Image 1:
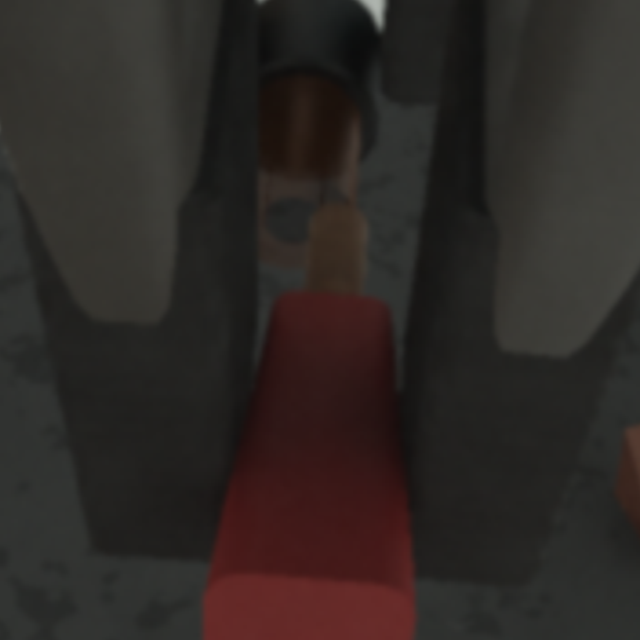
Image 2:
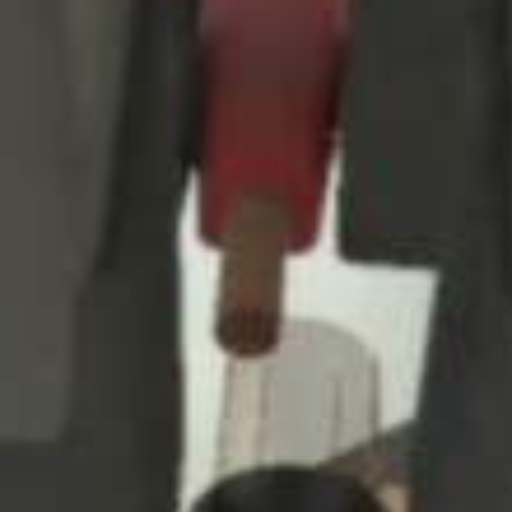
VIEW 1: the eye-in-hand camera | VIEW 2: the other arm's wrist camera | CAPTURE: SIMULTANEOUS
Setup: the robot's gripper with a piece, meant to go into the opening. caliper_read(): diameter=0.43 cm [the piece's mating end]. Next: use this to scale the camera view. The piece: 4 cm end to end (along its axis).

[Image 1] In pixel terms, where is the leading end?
(338, 224)

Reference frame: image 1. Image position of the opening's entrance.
(292, 220)

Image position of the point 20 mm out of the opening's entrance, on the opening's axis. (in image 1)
(273, 393)

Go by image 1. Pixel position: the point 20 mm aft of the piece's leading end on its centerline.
(325, 402)

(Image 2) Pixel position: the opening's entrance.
(301, 376)

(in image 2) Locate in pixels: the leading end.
(246, 335)

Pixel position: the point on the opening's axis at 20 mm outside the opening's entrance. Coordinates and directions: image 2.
(313, 189)

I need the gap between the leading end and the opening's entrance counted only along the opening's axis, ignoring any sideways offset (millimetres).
2

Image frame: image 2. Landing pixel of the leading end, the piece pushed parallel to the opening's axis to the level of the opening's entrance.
(244, 355)

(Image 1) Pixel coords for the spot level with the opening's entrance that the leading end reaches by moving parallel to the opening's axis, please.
(339, 209)

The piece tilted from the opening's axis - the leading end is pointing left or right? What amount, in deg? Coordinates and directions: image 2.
0°

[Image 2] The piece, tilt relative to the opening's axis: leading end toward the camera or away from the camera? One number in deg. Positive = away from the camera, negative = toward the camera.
0

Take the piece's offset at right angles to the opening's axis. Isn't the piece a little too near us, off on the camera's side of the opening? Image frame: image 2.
Yes

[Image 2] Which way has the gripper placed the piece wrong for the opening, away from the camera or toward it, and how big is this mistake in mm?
Toward the camera, 1 mm.

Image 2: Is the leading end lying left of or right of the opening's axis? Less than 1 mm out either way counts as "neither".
left

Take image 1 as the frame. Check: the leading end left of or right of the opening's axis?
right

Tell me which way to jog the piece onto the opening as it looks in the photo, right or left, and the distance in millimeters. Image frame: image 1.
Left, 3 millimeters
